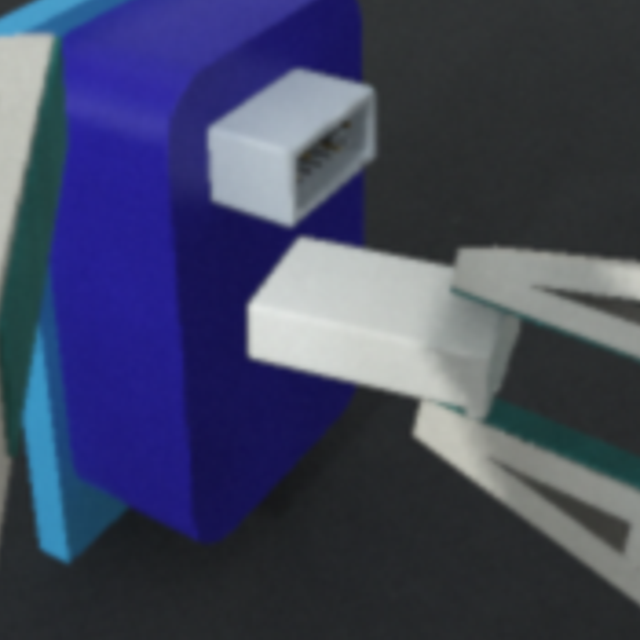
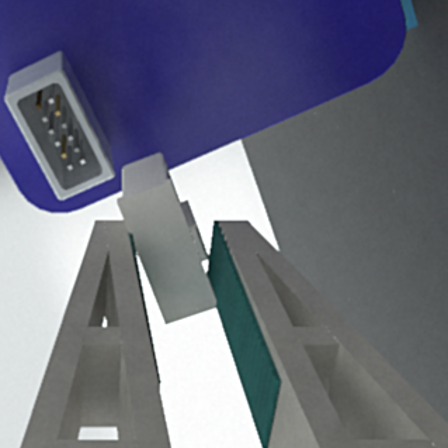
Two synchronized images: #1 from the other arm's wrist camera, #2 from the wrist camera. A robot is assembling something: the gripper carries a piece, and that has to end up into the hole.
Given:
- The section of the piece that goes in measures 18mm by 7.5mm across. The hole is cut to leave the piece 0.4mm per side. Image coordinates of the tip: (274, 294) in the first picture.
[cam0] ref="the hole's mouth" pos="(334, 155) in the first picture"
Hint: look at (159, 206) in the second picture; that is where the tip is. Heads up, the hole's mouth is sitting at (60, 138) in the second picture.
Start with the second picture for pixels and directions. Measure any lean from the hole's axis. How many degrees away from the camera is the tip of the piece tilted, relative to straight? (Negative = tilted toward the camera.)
13°
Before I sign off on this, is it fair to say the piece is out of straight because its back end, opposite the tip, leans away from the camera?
No
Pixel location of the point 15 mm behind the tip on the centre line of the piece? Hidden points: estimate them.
(163, 228)
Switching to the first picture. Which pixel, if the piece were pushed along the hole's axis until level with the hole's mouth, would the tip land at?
(259, 289)
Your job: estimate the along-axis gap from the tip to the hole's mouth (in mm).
2
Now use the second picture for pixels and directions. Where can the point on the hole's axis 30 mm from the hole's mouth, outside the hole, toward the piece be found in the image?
(60, 216)
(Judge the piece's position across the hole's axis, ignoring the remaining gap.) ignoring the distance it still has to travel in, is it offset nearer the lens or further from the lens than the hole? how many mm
further from the lens, 15 mm
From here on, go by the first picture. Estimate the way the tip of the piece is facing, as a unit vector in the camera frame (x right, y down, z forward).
[-0.92, -0.13, 0.37]
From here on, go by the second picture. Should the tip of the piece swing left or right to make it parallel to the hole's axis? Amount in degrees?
3° left
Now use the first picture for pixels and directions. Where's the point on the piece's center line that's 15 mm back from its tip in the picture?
(391, 320)
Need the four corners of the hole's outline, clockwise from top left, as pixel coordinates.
(295, 157), (370, 100), (370, 153), (297, 213)
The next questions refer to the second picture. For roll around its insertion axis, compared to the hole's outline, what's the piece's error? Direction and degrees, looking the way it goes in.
Clockwise 3°
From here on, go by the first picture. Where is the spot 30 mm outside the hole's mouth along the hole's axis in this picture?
(549, 217)
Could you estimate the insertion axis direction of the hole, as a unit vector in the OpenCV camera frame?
[-0.81, -0.19, 0.56]
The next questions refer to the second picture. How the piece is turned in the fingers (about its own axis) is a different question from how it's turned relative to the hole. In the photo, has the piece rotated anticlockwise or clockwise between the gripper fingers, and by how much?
It has rotated 22° anticlockwise between the fingers.
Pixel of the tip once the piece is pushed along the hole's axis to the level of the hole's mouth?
(157, 200)
